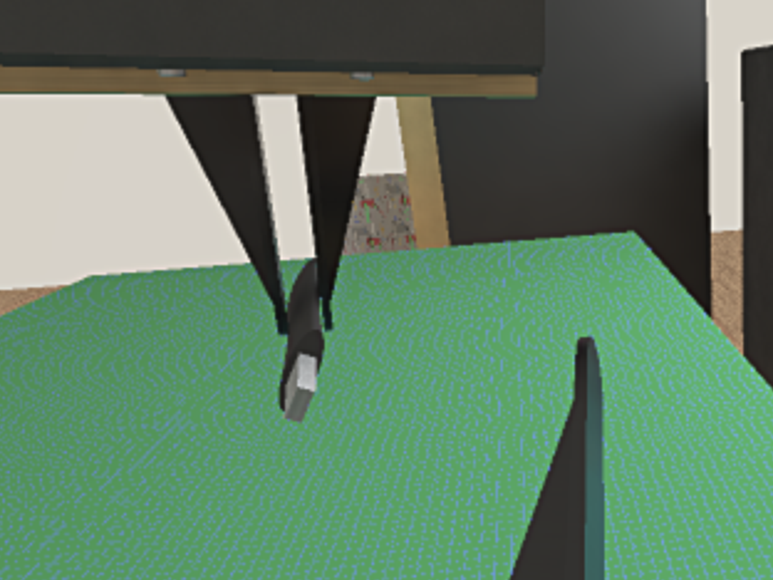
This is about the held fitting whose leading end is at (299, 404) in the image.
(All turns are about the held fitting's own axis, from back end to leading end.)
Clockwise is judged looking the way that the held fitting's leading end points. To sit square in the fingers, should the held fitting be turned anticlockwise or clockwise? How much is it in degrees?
Clockwise, 25°

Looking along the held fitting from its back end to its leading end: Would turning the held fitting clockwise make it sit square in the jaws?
Yes

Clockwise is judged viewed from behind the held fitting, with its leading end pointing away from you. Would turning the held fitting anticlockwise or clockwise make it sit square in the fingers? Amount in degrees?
Clockwise, 25°
